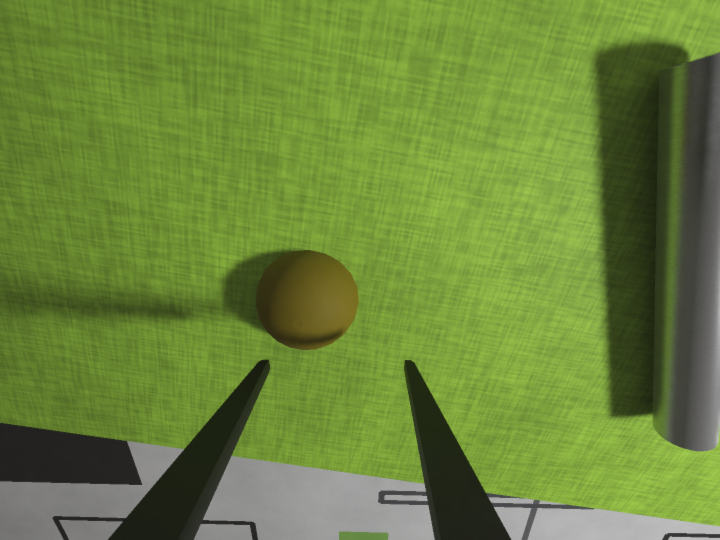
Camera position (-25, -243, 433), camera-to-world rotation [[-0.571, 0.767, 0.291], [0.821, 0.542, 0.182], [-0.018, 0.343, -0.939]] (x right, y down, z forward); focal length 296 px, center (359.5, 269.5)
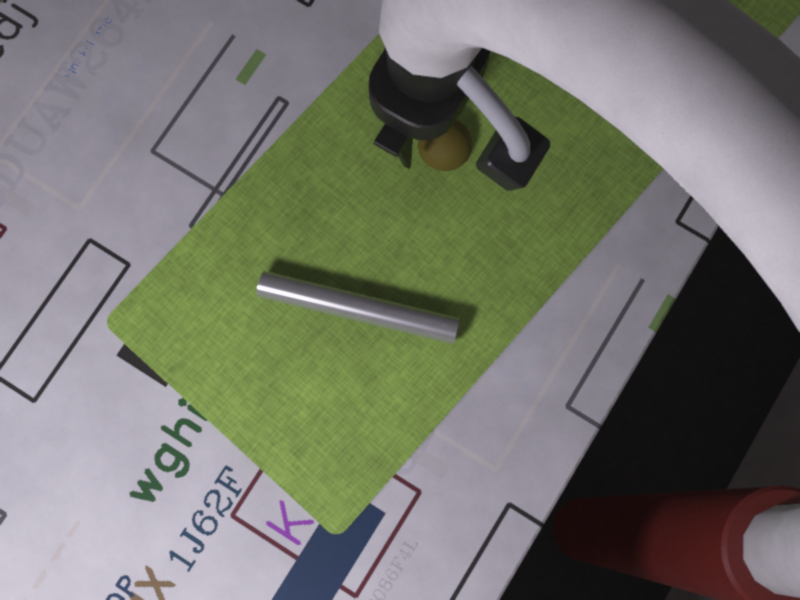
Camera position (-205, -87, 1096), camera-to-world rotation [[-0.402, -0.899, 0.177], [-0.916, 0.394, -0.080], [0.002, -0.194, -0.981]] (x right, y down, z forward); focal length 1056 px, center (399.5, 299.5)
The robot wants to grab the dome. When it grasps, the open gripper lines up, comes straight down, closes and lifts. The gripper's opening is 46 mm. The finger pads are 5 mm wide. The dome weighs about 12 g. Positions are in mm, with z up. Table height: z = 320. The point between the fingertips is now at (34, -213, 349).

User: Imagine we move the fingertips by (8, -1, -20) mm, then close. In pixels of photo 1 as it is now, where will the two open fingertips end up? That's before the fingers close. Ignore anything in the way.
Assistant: (272, 345) and (383, 345)

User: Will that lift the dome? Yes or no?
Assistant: No

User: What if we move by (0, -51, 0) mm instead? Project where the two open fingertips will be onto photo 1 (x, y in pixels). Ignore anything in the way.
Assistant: (126, 284) and (272, 284)

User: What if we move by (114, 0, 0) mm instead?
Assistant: (148, 533) and (249, 534)

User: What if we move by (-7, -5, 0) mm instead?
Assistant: (266, 343) and (404, 343)

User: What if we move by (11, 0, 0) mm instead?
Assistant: (255, 384) and (385, 385)
